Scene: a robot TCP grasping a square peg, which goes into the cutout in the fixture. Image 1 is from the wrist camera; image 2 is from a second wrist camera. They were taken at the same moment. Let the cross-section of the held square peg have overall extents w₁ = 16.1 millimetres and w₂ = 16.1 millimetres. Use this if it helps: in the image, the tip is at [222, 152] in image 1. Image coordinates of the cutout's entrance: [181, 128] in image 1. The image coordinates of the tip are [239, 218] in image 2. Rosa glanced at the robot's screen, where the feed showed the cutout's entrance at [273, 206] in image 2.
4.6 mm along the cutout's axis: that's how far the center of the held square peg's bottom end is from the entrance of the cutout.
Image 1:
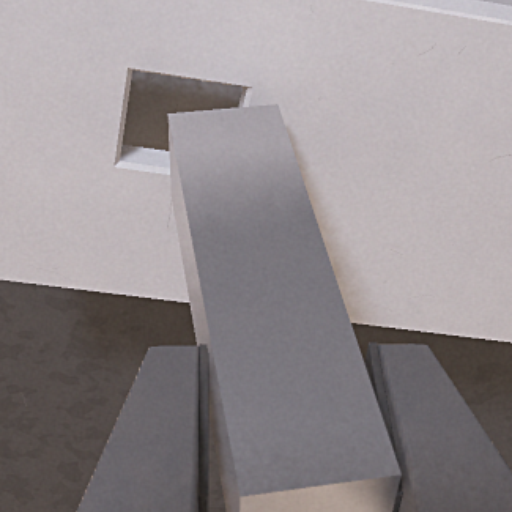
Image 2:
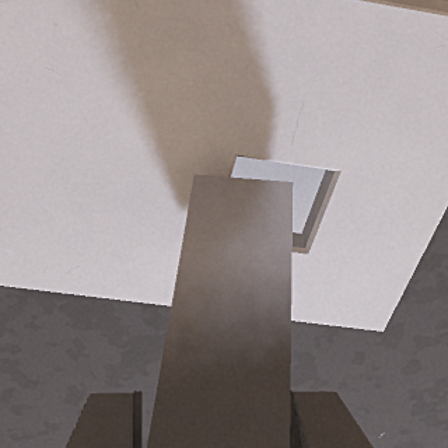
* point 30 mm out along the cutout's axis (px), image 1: [174, 265]
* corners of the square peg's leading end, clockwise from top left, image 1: [167, 113], [277, 104], [273, 187], [171, 197]
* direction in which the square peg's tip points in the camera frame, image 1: [-0.16, -0.68, 0.71]
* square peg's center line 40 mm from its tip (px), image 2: [223, 393]
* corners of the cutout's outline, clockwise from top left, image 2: [237, 158], [335, 173], [305, 250], [214, 238]
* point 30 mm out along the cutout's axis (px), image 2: [298, 327]
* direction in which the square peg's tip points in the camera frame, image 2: [0.12, -0.65, 0.75]
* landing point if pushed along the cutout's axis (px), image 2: [237, 202]
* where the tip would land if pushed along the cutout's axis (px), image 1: [222, 134]

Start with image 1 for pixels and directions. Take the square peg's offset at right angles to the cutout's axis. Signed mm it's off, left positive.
-6.4 mm

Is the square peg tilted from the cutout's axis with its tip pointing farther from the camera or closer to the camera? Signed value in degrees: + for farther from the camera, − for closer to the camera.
-1

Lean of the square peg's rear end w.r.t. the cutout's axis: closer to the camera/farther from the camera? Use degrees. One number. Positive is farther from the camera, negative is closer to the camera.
1

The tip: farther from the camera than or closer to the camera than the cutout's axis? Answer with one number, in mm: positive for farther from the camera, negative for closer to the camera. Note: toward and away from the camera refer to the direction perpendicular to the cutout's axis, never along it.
0.9

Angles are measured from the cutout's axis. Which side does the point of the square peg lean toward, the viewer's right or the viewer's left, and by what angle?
The viewer's left, 9°

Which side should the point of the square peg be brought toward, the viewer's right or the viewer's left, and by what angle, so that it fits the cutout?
The viewer's right, 9°

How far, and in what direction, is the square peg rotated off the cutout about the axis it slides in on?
10 degrees counterclockwise

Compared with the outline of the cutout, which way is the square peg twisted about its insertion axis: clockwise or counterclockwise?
It's twisted counterclockwise.

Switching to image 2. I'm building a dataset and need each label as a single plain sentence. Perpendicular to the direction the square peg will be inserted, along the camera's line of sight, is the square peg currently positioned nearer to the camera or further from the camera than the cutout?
It is positioned nearer to the camera.

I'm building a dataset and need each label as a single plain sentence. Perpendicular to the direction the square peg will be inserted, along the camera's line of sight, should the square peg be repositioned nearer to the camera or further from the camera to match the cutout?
It should be repositioned further from the camera.
